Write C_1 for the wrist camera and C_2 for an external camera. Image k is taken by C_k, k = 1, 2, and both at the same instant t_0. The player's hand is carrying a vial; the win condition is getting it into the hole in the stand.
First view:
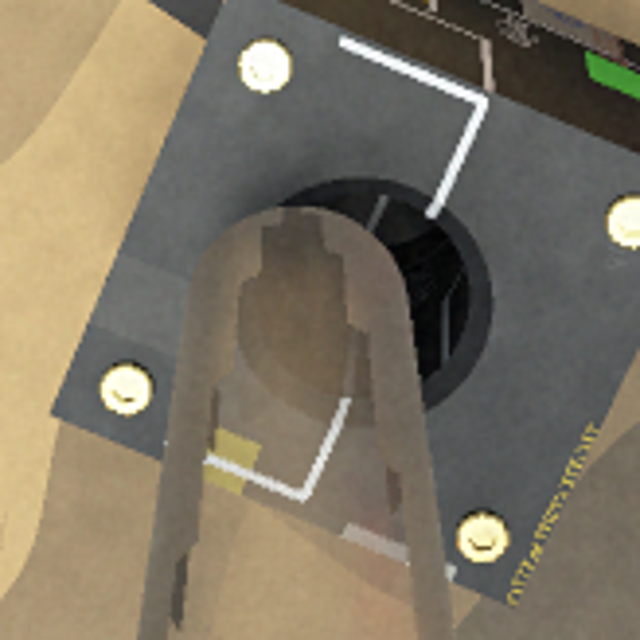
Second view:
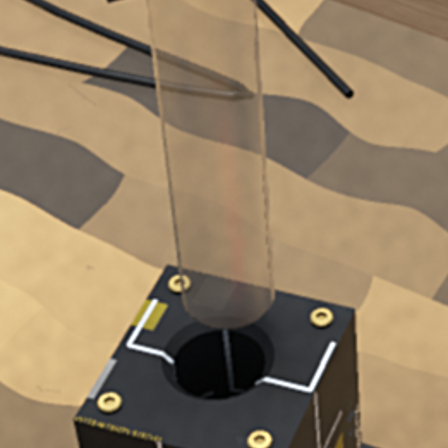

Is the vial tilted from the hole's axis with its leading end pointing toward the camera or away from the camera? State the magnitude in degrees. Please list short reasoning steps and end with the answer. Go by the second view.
If it were straight, the vial would be seen about 44° from end-on
It's seen about 41° from end-on
Its back end leans 44 - 41 = 3° toward the camera, so its leading end points away from the camera
Final answer: Away, 3 degrees
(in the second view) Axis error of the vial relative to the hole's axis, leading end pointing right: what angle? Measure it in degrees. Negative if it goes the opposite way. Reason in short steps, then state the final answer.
Leading end at (228, 296)
50 mm back along its center line: (211, 115)
If it were straight, that would be at (207, 105)
The difference has a component of 3.4 px right
At about 5.52 px/mm, that's 3.4 / 5.52 = 0.6 mm
Its back end leans asin(0.6 / 50) = 1° that way, so its leading end points left
Final answer: -1
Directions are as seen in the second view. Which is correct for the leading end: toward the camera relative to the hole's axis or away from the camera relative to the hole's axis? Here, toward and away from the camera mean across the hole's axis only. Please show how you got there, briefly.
The second view: leading end at (228, 296), hole at (218, 357)
The first view: leading end at (296, 311), hole at (361, 303)
Let g be the gap along the axis, d the offset away from the second view's camera, and s the offset to the right in the second view
s ≈ 3.6 mm
In the second view it looks 11.9 mm out along the axis: 0.68 g + 0.74 d - 0.01 s = 11.9
In the first view it looks -5.4 mm across the axis (right is positive): -0.99 d - 0.17 s = -5.4
Solving: g = 12.3 mm, d = 4.8 mm
Final answer: Away
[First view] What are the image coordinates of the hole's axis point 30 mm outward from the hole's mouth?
(349, 420)
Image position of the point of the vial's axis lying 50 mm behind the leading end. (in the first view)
(296, 532)
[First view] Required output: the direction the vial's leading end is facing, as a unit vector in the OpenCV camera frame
[0.00, -0.24, 0.97]
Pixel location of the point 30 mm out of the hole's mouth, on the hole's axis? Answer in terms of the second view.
(205, 252)
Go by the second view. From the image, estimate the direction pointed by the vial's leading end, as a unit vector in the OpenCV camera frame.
[-0.02, 0.69, 0.73]
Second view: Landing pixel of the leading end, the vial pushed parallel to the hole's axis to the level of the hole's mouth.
(233, 338)
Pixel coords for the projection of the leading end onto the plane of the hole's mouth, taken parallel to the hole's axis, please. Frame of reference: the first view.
(304, 268)
